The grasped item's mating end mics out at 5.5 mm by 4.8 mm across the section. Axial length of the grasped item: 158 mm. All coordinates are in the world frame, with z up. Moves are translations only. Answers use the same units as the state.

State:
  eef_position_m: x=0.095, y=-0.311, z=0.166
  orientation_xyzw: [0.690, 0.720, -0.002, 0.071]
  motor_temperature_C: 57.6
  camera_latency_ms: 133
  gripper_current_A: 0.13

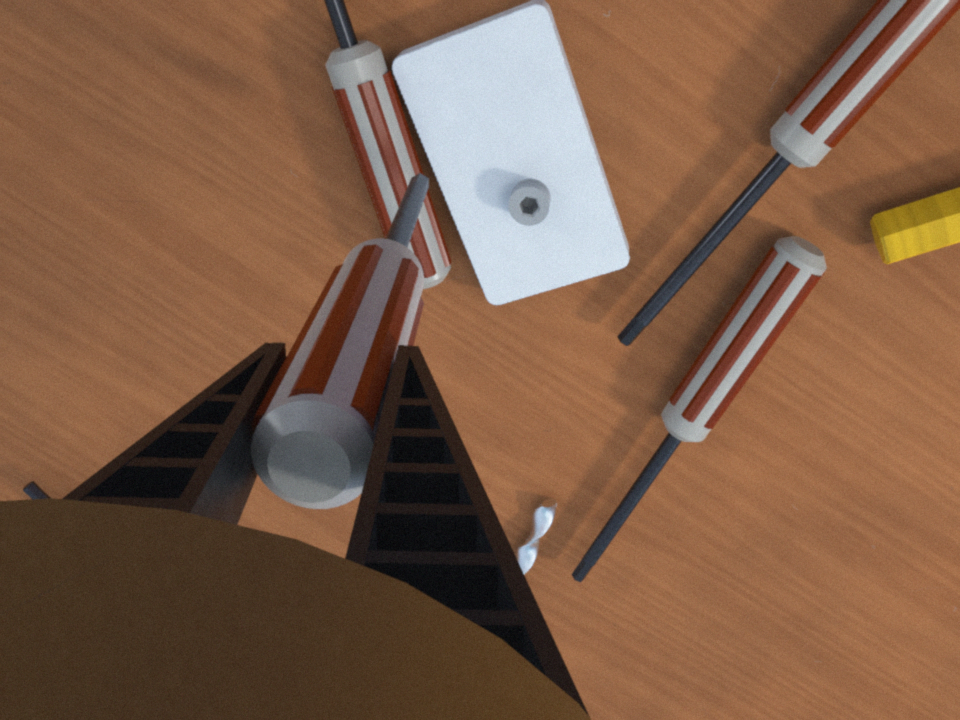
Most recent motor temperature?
57.6 C

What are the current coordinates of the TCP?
x=0.095, y=-0.311, z=0.166
